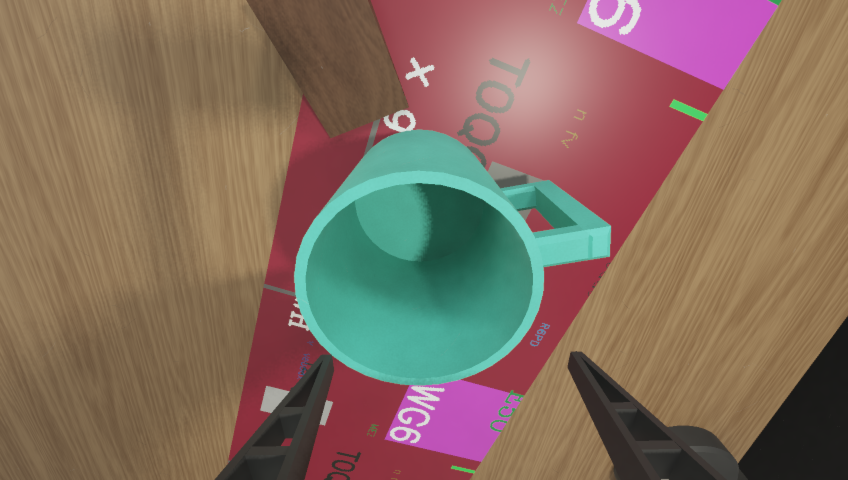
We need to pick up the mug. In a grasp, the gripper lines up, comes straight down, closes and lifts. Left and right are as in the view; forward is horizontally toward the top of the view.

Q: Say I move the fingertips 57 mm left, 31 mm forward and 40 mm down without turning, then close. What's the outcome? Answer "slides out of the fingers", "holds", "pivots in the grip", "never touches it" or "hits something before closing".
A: holds

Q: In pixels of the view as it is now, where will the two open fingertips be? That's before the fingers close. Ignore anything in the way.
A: [211, 237] and [411, 235]

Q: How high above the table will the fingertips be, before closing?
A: 58 mm
